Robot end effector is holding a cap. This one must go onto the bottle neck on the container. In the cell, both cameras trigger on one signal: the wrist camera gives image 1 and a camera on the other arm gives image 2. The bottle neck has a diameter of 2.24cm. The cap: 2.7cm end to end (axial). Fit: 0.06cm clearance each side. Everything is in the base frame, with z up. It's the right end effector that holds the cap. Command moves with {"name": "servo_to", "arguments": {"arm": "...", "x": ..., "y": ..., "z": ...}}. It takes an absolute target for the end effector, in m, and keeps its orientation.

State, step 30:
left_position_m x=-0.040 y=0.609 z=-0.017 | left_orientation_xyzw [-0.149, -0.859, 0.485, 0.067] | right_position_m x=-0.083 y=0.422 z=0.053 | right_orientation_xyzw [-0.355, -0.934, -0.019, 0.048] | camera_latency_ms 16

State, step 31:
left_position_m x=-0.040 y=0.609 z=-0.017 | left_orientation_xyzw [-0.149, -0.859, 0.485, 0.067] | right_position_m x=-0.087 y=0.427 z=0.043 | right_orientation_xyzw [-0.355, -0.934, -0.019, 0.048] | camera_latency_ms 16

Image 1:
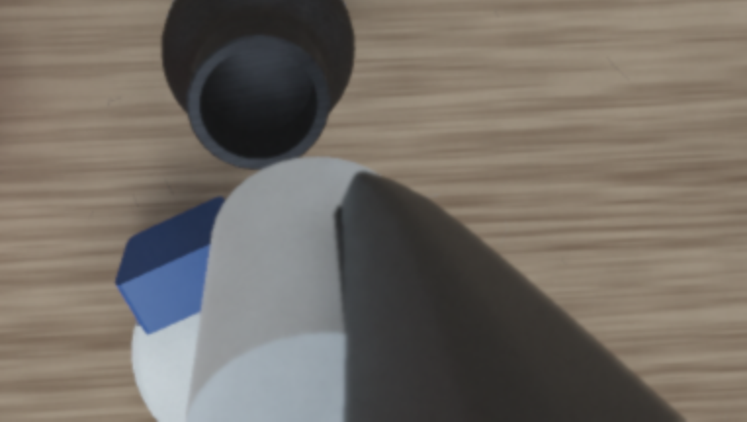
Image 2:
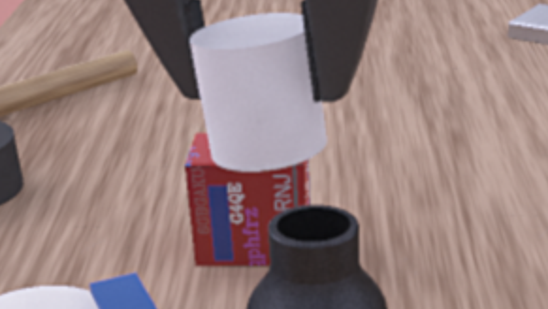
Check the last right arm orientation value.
[-0.355, -0.934, -0.019, 0.048]
